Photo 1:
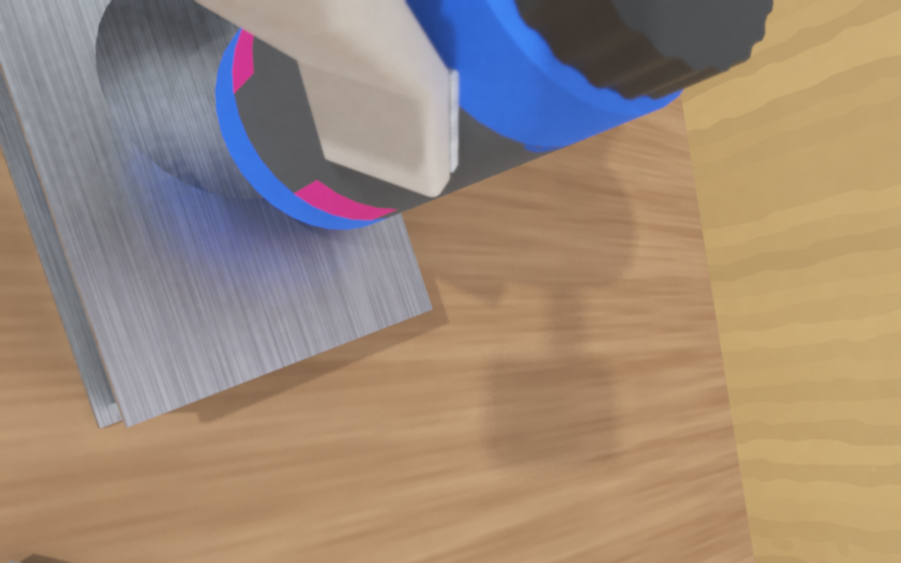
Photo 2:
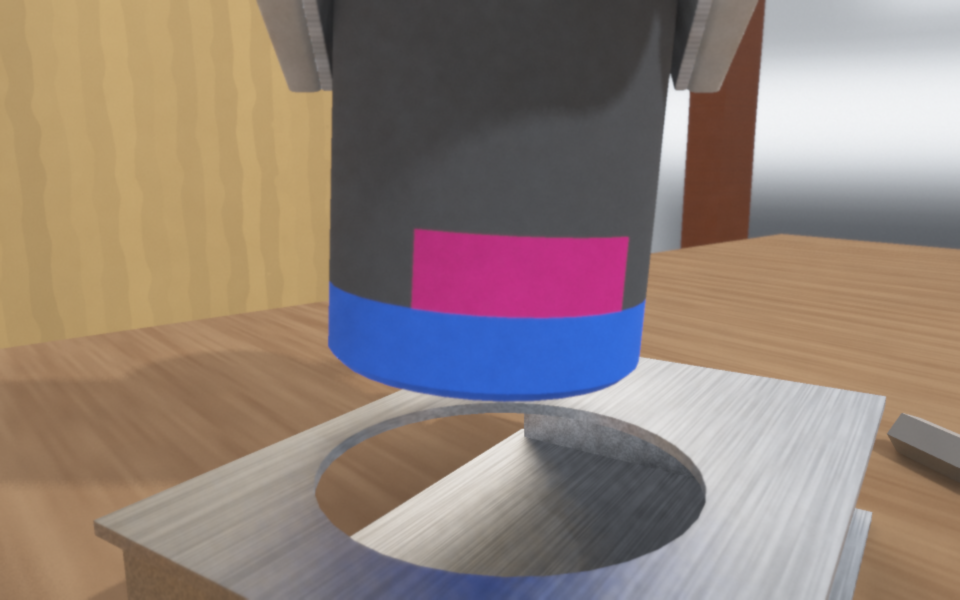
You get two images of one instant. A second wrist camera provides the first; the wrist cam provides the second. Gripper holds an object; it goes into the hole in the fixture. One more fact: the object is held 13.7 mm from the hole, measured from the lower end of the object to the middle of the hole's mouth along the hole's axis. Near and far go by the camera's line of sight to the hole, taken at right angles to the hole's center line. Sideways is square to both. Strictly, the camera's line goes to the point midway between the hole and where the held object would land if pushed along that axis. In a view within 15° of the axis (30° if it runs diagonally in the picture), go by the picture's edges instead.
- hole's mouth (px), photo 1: [229, 81]
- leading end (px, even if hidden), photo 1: [327, 120]
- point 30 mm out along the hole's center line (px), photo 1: [275, 30]
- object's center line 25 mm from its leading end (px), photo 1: [372, 87]
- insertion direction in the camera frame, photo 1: [-0.62, 0.17, 0.77]
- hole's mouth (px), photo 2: [508, 467]
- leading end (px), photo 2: [482, 352]
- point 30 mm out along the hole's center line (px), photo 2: [509, 298]
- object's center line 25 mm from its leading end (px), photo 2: [490, 230]
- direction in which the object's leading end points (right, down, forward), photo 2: [-0.06, 0.98, 0.20]
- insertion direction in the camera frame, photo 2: [0.00, 0.98, 0.20]
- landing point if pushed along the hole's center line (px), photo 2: [482, 416]
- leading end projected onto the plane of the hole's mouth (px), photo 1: [304, 137]

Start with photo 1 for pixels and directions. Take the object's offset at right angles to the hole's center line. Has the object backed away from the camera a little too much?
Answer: Yes

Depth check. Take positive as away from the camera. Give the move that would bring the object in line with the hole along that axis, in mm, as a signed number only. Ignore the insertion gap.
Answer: -5.8

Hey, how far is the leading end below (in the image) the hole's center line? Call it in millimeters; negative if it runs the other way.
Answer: 24.1

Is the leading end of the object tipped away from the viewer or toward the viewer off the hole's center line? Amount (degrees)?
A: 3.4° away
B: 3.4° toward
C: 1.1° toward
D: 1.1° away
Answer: A
